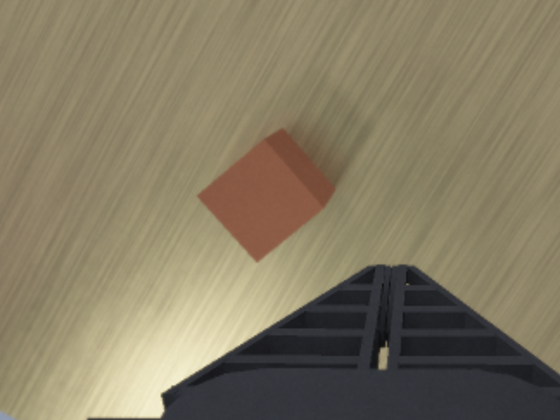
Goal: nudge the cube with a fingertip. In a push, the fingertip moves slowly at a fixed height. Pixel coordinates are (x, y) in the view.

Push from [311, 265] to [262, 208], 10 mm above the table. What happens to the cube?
It slides, and turns clockwise by about 35° (seen from above).
